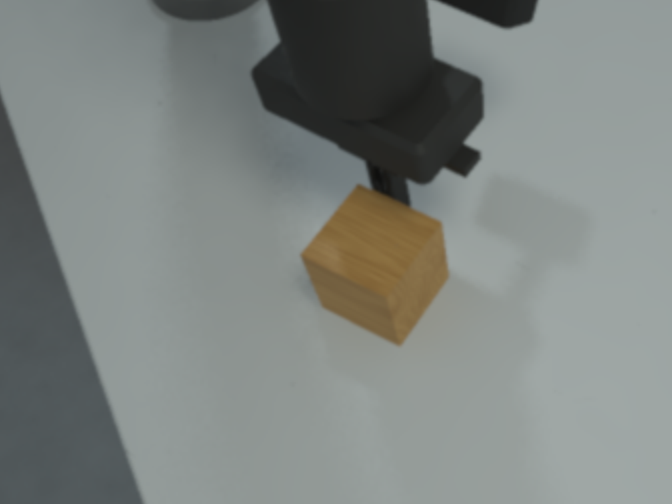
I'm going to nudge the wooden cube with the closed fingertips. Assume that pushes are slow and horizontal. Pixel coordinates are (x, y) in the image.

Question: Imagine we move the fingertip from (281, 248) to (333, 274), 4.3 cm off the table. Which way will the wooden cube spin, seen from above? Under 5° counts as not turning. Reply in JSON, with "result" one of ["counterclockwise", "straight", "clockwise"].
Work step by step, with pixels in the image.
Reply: In the image, it goes mostly right.
The center of mass is at (379, 266). Projected to the push's height, it's at (374, 248).
The push's line passes below the center of mass.
Pushing right, below the center of mass, turns it counterclockwise.
Answer: {"result": "counterclockwise"}
